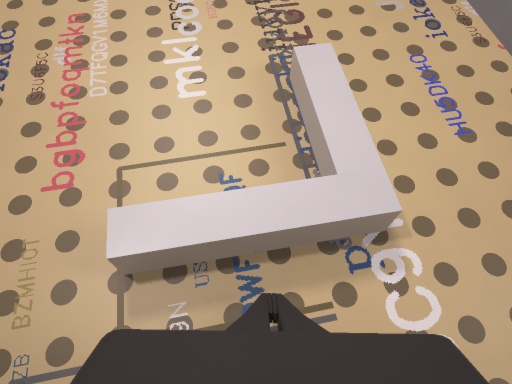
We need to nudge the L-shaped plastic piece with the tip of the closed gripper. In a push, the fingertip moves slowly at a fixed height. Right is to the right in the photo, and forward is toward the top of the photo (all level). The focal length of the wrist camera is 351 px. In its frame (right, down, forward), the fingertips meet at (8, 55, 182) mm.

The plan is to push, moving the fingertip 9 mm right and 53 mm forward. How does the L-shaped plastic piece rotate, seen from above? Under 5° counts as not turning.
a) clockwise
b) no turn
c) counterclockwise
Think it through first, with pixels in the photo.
The push goes from (271, 297) to (284, 206).
In the photo, it goes mostly up.
The center of mass is at (289, 172).
The push's line passes through the center of mass.
Pushing up, through the center of mass, slides it with almost no turn.
Answer: b
